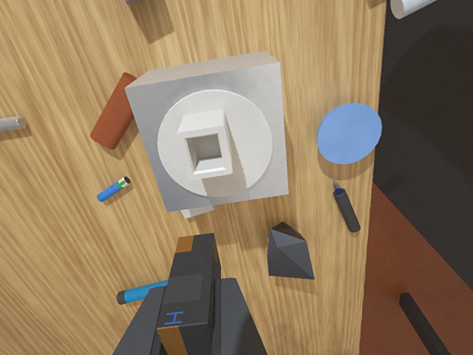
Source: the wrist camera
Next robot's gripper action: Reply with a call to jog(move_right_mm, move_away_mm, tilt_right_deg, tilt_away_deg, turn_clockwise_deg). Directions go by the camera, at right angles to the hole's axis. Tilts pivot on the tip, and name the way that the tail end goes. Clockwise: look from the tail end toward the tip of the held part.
jog(-2.6, 0.0, 1, 4, -1)
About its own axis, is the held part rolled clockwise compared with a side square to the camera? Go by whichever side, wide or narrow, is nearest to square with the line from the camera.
No
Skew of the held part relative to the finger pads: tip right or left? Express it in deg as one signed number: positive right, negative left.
0
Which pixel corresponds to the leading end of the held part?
[200, 252]
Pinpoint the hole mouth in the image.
[205, 154]
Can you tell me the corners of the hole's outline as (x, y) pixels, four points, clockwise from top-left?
[185, 139], [217, 134], [224, 168], [194, 172]
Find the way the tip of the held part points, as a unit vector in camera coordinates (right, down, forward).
[-0.03, -0.44, 0.90]
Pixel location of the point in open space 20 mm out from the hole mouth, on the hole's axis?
[203, 168]
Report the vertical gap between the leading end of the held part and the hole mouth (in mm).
88.6 mm
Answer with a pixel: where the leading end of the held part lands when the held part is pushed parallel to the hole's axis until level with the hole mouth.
[209, 154]
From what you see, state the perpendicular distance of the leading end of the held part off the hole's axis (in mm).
2.6 mm
